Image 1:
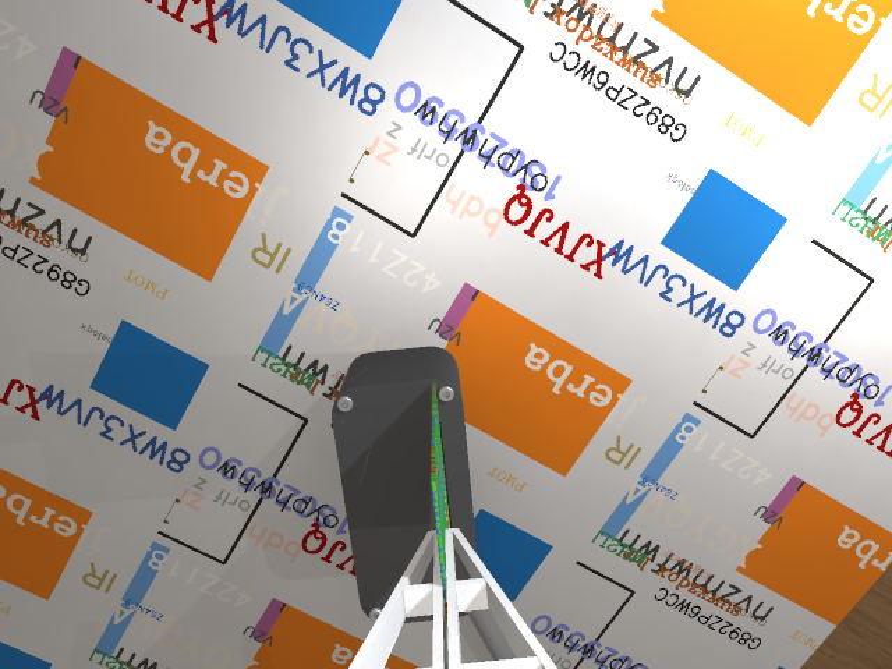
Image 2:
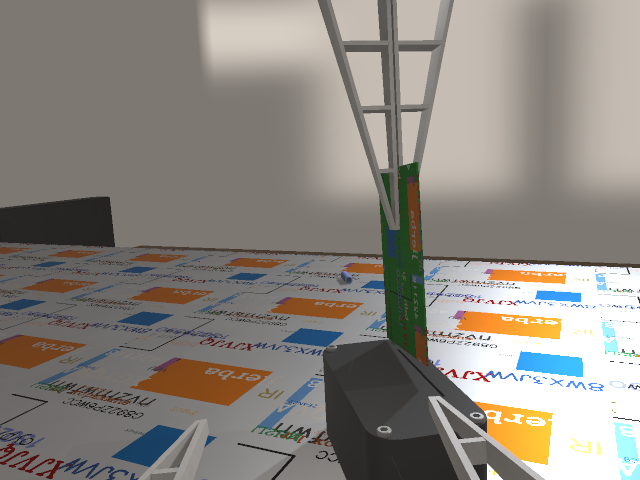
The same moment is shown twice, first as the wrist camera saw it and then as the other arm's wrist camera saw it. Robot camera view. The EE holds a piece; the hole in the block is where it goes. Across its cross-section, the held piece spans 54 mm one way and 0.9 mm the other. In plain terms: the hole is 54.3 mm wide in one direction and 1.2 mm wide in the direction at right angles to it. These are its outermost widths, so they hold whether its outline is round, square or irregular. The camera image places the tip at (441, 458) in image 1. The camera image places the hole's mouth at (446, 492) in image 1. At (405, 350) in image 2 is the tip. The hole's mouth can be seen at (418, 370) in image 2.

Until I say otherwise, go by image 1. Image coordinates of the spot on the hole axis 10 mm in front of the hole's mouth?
(447, 506)
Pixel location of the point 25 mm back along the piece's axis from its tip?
(442, 487)
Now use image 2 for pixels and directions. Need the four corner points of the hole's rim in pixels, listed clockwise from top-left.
(397, 350), (400, 350), (444, 395), (441, 395)
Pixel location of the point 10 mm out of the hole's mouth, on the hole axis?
(418, 348)
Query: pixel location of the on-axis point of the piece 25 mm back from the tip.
(402, 298)
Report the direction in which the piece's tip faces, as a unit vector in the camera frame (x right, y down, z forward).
[0.06, 1.00, 0.06]
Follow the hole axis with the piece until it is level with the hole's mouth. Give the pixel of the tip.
(406, 358)
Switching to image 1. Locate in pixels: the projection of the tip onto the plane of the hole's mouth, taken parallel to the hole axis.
(441, 453)
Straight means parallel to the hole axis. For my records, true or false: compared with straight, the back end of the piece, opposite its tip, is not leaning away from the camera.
True
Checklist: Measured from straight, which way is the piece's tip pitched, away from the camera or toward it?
The tip is pitched 6° away from the camera.
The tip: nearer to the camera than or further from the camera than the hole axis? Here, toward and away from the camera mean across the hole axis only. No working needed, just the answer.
Nearer
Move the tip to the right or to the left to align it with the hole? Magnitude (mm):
1.2 mm right
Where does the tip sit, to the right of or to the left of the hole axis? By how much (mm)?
1.2 mm left
